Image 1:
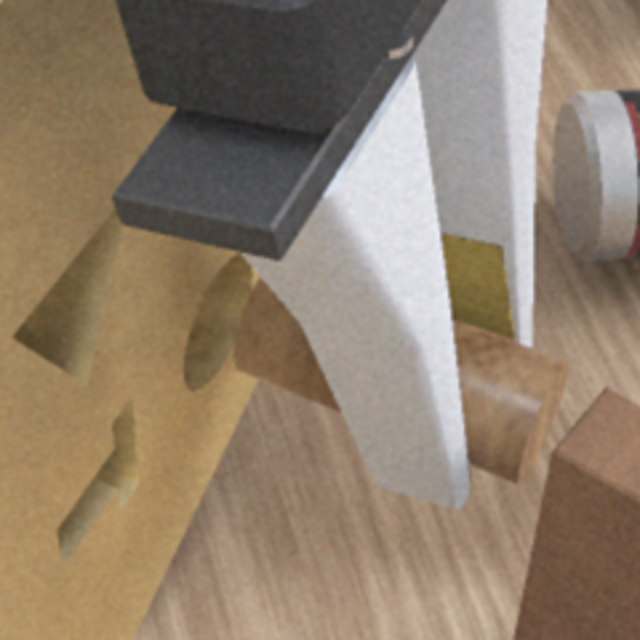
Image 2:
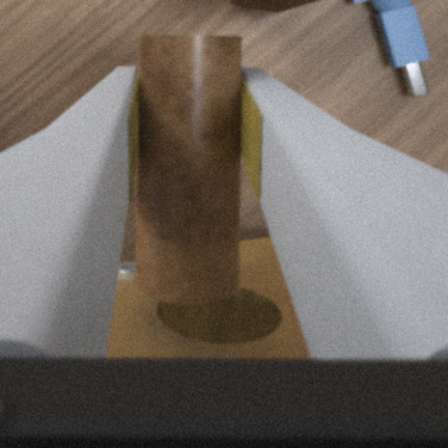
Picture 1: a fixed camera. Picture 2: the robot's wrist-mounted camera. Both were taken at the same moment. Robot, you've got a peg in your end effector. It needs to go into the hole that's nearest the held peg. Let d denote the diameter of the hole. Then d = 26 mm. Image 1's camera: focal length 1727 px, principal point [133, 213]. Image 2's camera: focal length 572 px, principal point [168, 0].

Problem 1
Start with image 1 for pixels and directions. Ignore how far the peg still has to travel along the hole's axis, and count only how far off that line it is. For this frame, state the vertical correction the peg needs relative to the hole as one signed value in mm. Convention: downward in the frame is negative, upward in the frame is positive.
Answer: -4.3 mm

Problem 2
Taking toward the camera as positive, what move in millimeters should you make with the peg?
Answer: 5.4 mm

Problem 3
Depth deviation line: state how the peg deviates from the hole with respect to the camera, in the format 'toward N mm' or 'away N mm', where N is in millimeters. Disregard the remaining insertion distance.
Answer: away 5.4 mm
